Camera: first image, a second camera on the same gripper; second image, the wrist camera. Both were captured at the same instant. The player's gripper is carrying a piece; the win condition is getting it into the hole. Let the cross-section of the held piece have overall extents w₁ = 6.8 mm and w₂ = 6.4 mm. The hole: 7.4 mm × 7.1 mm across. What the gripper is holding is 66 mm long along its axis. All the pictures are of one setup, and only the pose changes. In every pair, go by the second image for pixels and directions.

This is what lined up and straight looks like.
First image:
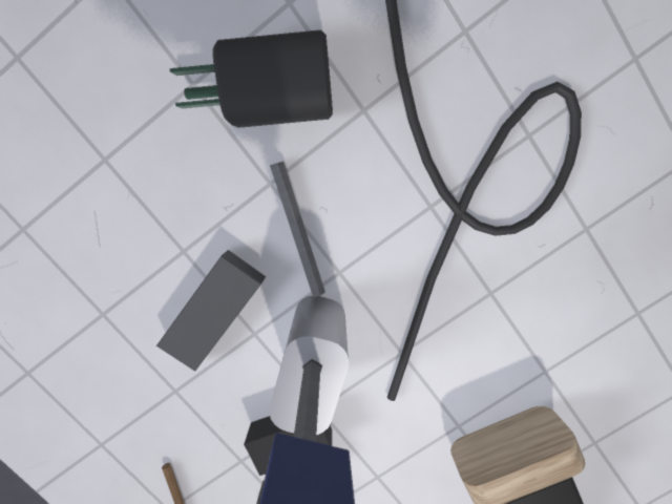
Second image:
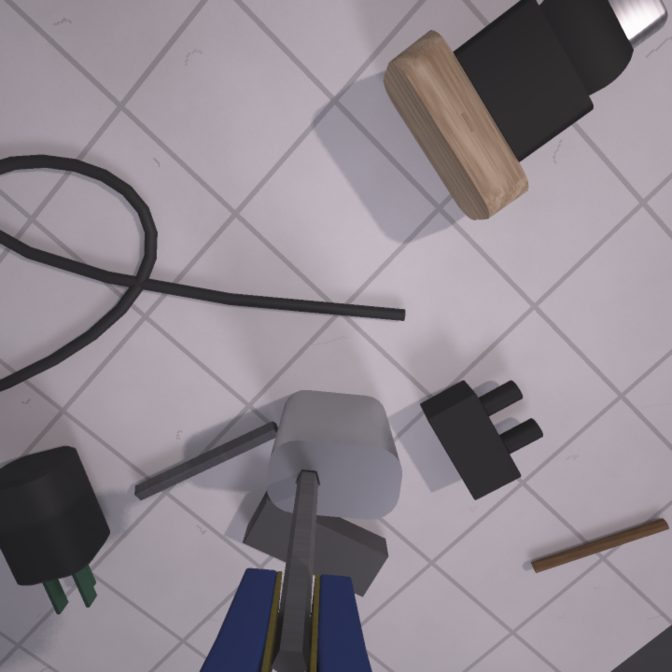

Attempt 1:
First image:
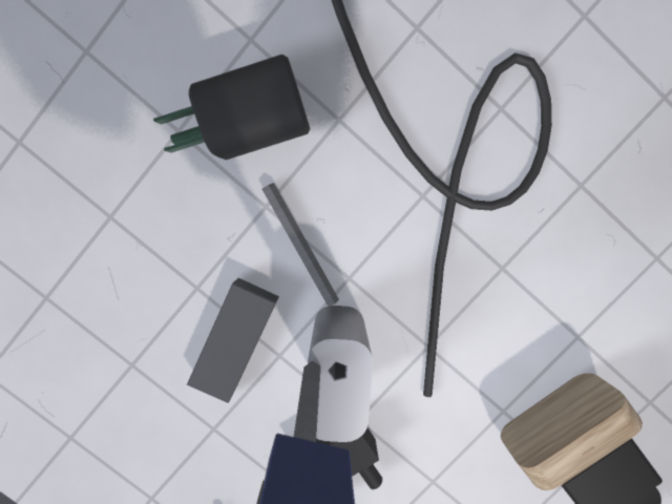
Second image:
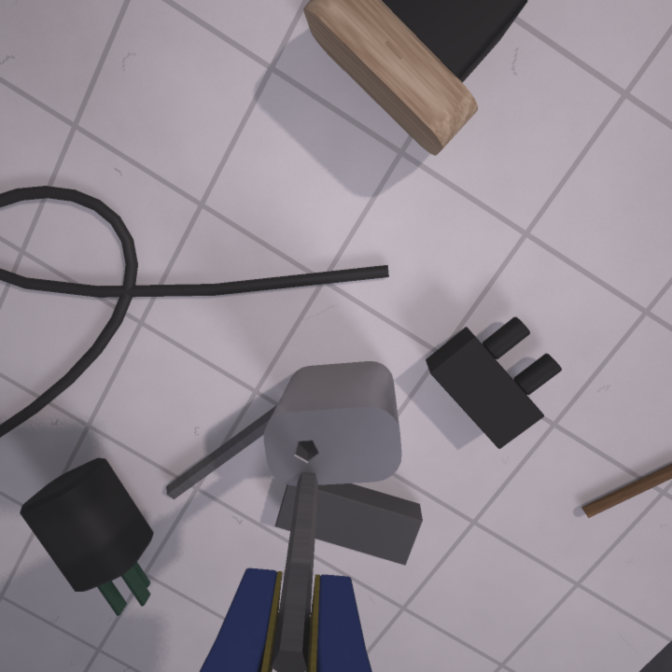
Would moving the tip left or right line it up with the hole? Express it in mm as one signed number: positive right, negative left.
-3.0

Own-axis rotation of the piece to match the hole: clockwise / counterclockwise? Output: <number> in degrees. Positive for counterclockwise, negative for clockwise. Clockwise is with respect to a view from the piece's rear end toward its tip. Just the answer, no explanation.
12

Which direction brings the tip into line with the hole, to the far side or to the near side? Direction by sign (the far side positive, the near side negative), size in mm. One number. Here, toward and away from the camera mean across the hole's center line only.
-9.7

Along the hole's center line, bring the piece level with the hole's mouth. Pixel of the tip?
[308, 479]

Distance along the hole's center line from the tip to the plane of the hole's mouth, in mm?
0.4 mm

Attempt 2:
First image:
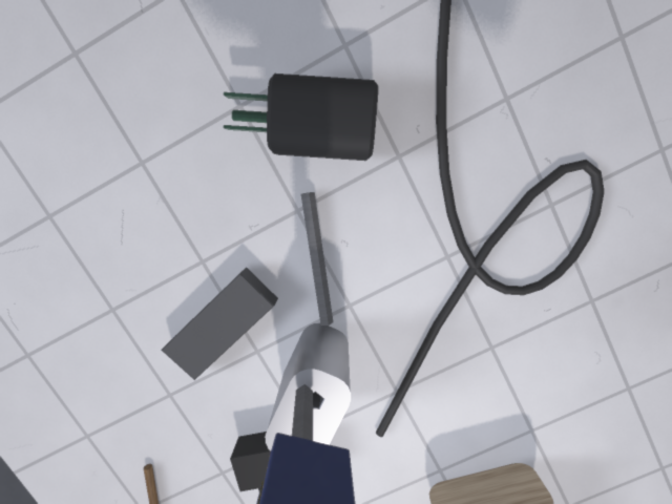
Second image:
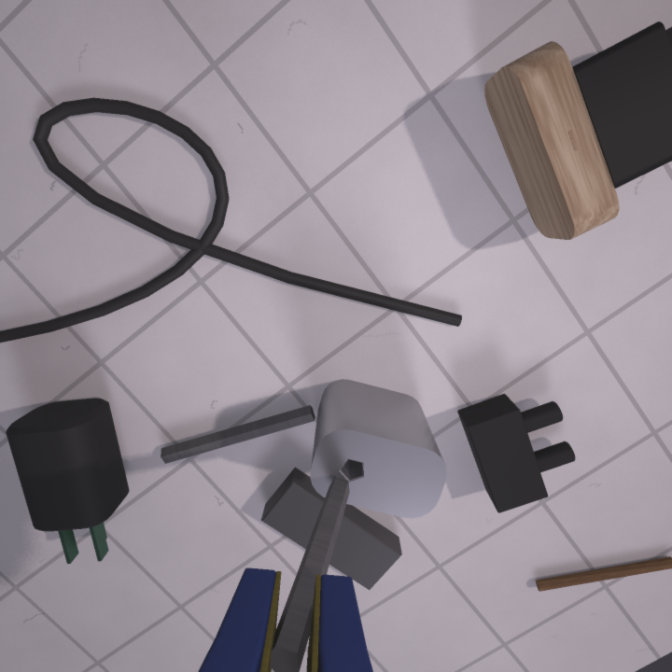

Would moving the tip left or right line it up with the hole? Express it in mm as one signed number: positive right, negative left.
4.1

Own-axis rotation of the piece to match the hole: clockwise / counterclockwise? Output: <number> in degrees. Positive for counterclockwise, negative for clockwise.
-2

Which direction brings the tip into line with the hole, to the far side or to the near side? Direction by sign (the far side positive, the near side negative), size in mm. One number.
-4.6

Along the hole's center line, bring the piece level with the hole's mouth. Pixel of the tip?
[340, 483]

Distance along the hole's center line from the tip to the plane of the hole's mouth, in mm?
1.9 mm

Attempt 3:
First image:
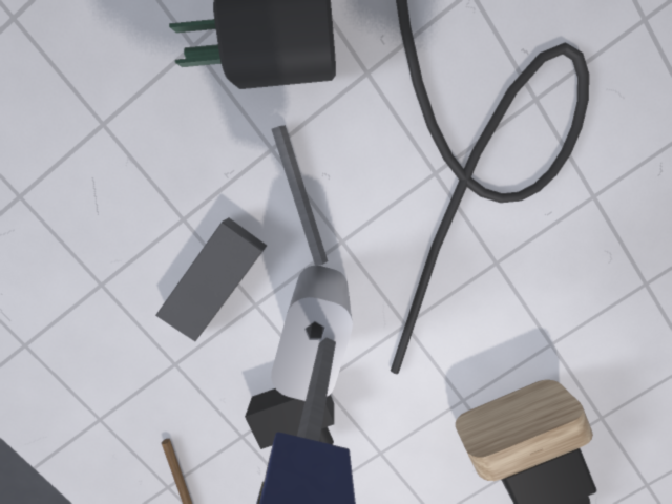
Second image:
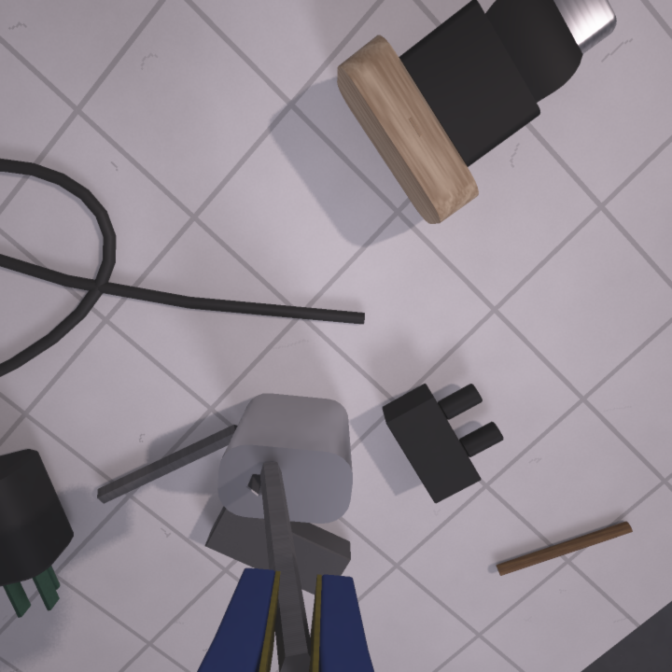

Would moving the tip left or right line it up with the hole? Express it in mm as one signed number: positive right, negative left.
-2.4

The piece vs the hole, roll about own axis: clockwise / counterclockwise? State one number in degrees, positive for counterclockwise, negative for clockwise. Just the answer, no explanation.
7

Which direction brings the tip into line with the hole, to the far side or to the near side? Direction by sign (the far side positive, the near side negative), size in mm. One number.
6.5

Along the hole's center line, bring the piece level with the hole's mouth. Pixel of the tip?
[271, 468]

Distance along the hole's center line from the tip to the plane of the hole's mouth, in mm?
1.3 mm

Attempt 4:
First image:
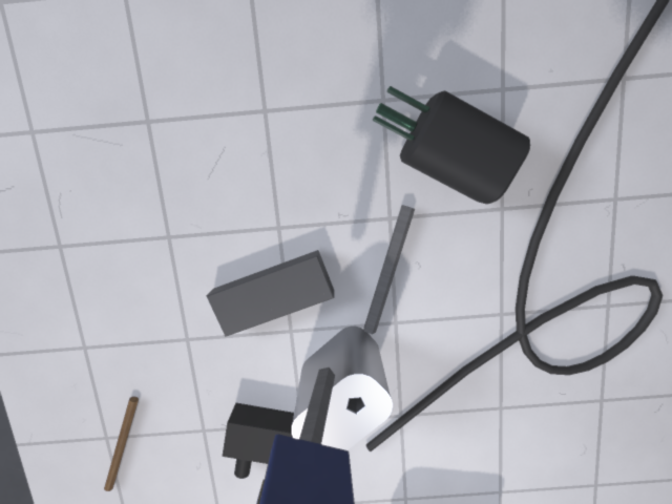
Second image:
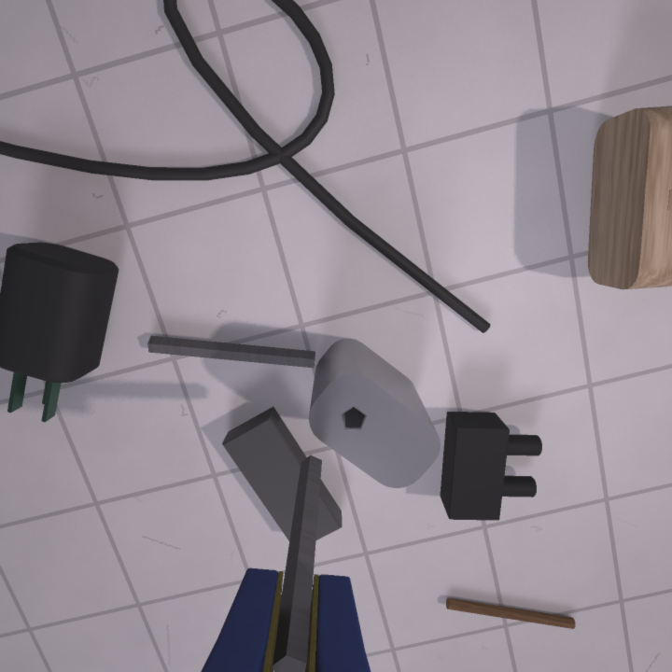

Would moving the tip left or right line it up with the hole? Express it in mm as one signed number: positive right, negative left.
12.9

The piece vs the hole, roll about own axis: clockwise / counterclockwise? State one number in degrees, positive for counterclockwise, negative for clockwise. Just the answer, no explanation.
11

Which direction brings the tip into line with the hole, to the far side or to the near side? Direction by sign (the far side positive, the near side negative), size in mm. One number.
-14.5

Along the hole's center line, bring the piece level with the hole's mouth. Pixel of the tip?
[312, 460]

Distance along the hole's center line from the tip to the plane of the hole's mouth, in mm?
2.6 mm
